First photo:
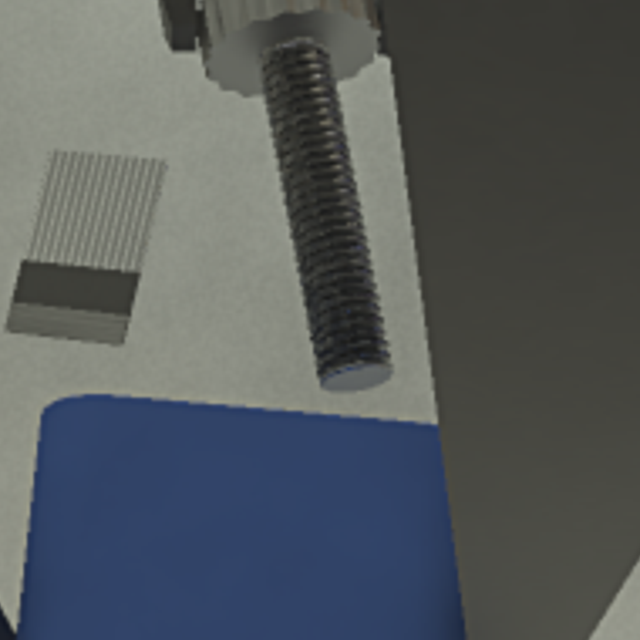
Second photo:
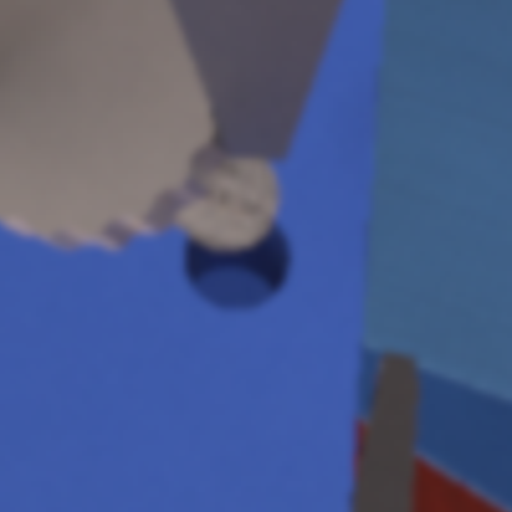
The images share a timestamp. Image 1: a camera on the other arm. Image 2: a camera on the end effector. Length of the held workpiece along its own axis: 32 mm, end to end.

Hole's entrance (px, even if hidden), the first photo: (358, 528)
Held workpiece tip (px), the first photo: (357, 380)
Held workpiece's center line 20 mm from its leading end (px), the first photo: (310, 141)
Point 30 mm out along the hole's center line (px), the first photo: (381, 169)
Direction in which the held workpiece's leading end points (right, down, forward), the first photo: [0.20, 0.96, -0.19]
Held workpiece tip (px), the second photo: (229, 198)
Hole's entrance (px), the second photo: (237, 258)
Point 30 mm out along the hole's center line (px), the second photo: (251, 142)
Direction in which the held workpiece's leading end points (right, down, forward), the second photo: [0.18, 0.22, 0.96]
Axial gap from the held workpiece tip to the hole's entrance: 12 mm
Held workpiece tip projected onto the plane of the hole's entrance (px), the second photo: (225, 242)
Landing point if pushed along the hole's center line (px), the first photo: (347, 531)
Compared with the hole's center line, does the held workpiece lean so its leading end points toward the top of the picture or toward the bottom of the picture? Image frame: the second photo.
Up
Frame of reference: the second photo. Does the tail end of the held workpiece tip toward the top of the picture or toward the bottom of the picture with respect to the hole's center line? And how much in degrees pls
3° down
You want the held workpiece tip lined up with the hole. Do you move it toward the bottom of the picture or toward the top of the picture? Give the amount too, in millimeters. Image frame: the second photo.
1 mm down
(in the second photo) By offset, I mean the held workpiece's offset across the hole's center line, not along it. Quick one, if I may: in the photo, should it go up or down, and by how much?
Down, 1 mm
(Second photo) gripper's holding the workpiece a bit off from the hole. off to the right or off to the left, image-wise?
to the left
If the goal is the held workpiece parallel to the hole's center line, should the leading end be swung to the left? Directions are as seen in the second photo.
Yes
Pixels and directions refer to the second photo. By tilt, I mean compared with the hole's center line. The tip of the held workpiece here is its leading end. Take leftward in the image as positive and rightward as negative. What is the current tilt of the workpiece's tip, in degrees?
-14°
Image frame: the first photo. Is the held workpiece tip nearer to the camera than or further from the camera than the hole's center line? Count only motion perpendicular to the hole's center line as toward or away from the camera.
Further
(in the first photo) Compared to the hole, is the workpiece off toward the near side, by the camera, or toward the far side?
Toward the far side, 1 mm.
